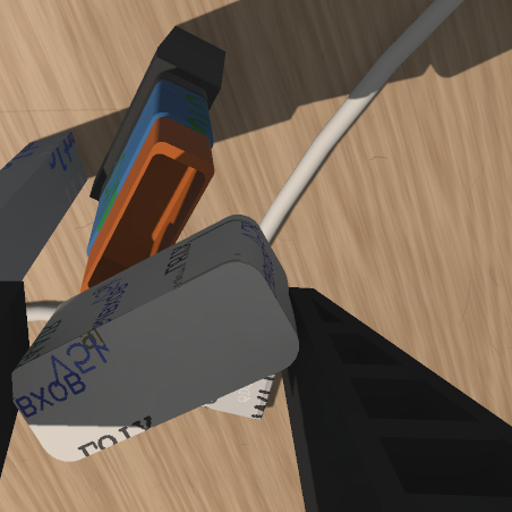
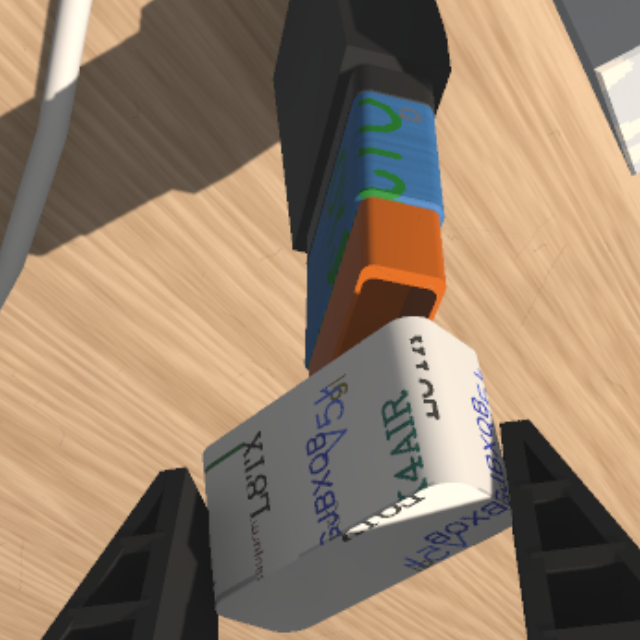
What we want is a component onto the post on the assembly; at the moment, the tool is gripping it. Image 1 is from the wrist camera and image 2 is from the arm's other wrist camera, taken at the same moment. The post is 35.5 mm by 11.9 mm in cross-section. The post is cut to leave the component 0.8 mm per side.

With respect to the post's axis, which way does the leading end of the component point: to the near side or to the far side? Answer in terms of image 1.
far side
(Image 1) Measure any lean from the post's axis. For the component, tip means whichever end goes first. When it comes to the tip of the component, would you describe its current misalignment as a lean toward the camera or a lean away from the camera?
Away
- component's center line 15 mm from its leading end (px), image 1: (155, 339)
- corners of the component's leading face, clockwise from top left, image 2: (190, 456), (411, 305), (488, 358), (273, 491)
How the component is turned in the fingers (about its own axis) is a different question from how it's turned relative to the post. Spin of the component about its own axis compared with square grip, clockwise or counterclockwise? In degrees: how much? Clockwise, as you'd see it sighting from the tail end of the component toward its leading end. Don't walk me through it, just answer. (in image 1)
31° counterclockwise
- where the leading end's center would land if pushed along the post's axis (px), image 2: (334, 341)
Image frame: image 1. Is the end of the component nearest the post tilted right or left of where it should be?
right
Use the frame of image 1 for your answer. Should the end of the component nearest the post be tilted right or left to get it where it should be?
left
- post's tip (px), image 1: (144, 234)
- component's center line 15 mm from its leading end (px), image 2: (350, 505)
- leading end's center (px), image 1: (166, 300)
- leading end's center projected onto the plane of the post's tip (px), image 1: (167, 261)
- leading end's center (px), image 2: (334, 409)
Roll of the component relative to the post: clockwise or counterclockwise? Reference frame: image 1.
clockwise
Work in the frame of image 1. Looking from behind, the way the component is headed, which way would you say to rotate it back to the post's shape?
Counterclockwise.
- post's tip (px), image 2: (371, 366)
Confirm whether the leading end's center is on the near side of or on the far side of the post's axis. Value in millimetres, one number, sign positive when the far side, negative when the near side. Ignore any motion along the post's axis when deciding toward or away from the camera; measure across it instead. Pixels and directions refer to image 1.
+5.6
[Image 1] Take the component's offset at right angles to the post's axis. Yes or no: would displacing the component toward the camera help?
Yes
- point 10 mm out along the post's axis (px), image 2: (372, 416)
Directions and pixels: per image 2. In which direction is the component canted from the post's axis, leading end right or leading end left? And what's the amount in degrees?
8° left
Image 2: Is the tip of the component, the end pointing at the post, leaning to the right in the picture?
No
